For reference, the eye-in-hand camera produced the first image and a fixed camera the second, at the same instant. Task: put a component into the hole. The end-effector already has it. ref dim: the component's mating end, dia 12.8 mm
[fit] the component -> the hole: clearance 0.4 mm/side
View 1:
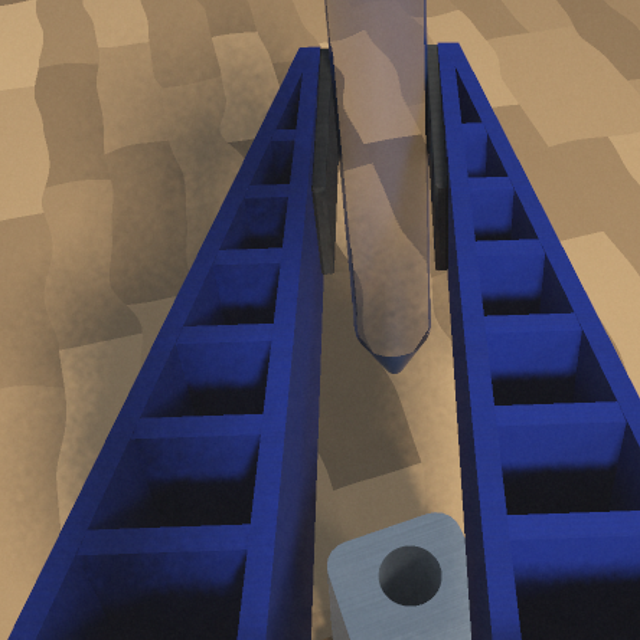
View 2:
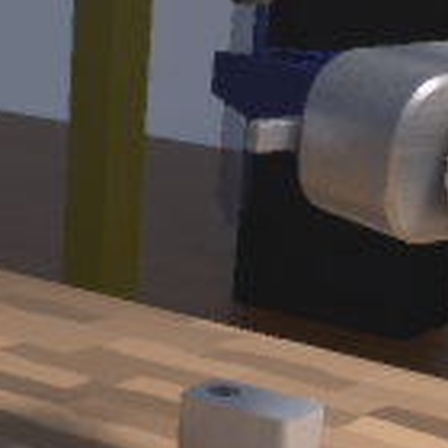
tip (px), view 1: (394, 366)
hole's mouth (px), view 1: (410, 575)
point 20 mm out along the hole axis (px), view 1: (410, 522)
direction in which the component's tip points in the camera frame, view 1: [0.02, 0.76, 0.65]
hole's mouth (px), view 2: (223, 390)
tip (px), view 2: (229, 224)
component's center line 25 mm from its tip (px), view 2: (235, 160)
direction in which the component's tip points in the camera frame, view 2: [-0.04, 0.90, 0.44]
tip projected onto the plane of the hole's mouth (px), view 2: (216, 391)
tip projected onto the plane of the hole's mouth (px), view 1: (395, 573)
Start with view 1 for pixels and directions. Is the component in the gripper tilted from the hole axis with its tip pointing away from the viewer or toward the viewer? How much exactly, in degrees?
4° away
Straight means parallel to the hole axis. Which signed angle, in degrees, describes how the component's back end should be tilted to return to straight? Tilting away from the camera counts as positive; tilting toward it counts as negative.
+4°
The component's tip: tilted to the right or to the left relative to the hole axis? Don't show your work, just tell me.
right
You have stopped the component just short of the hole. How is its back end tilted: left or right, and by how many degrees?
Left, 2°
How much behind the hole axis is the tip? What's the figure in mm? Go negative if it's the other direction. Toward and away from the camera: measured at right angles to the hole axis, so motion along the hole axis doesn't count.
0.3
